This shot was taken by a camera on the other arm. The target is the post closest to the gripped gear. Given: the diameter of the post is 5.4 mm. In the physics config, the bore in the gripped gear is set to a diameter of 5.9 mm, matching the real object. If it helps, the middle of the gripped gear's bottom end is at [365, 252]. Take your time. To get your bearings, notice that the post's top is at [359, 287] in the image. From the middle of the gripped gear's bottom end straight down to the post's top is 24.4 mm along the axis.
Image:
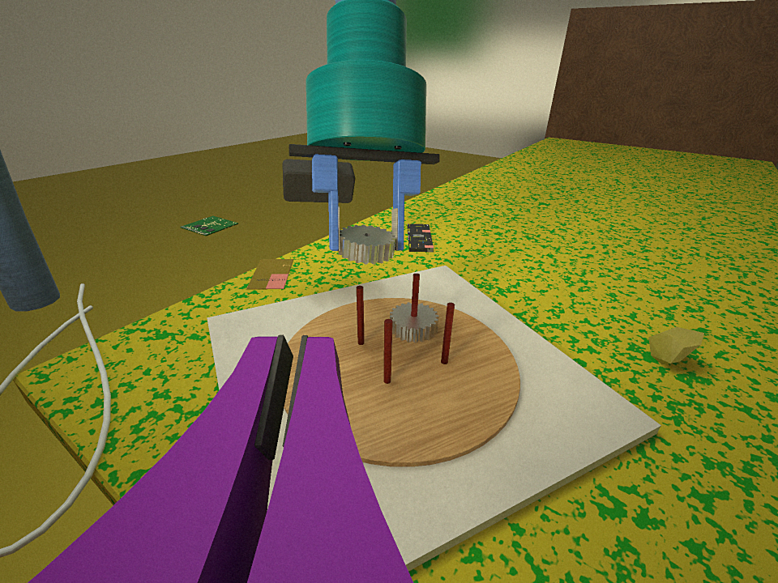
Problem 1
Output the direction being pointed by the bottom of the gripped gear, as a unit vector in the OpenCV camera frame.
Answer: [-0.11, 0.87, 0.48]
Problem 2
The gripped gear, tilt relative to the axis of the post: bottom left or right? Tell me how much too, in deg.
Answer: Left, 5°
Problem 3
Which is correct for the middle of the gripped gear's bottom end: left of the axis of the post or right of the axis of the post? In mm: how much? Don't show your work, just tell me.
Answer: Right, 4.9 mm
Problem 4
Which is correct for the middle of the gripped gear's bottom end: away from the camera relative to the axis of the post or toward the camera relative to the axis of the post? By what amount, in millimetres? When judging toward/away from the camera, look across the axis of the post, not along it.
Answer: Away, 9.1 mm
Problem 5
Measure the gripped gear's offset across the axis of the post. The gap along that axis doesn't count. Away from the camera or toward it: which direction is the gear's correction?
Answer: Toward the camera.
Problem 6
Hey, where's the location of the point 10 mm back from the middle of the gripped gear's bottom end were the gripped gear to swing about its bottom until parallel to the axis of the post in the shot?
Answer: [365, 239]
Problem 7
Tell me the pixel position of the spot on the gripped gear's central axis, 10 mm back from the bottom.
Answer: [366, 239]
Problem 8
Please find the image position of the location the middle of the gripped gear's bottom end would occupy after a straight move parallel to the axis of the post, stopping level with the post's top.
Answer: [366, 281]
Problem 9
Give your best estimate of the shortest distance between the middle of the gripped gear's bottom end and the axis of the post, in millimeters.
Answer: 10.3 mm
